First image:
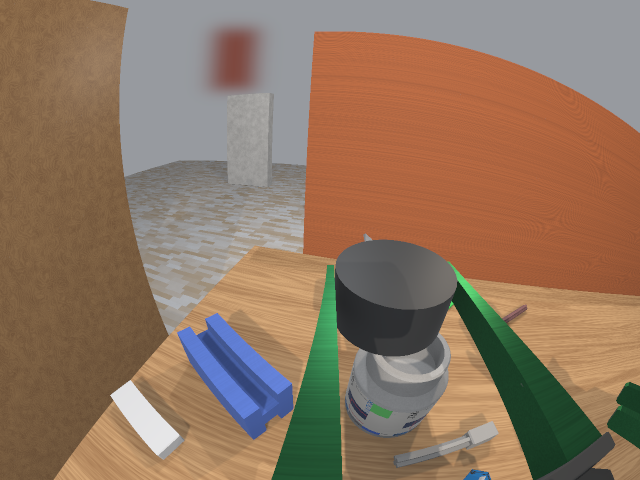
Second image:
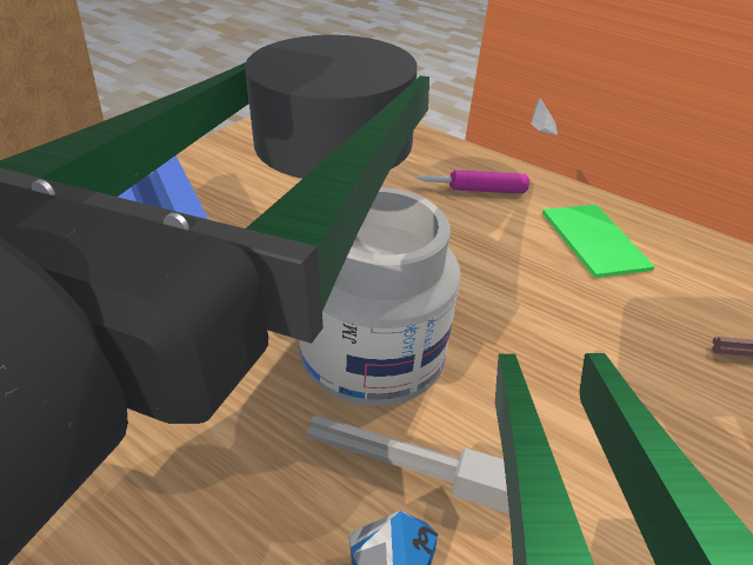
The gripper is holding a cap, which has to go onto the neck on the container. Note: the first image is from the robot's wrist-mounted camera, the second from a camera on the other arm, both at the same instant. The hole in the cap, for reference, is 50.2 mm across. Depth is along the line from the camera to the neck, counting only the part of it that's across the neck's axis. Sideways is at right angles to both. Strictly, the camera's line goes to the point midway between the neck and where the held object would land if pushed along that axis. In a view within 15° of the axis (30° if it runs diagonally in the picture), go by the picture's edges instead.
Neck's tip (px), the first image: (412, 346)
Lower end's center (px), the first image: (387, 313)
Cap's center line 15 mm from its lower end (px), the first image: (393, 289)
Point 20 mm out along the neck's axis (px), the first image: (422, 321)
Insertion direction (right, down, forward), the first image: [-0.06, 0.90, 0.42]
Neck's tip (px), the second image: (383, 221)
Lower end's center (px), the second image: (333, 141)
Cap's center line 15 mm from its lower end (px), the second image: (332, 99)
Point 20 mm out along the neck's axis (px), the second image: (387, 172)
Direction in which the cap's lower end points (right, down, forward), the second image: [-0.02, 0.77, 0.64]
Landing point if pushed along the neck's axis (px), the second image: (332, 205)
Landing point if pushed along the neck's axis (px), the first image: (377, 347)

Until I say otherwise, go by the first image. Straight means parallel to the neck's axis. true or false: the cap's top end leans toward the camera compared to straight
true

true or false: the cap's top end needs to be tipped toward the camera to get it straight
false

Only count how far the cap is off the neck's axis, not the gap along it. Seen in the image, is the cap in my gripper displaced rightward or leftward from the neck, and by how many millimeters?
Leftward, 18.6 mm

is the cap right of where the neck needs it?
no

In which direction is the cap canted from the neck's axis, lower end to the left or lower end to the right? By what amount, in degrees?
2 deg right

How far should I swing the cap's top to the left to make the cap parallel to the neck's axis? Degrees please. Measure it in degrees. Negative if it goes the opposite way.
-2

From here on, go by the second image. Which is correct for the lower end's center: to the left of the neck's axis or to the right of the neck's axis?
Left

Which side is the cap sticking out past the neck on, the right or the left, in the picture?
left
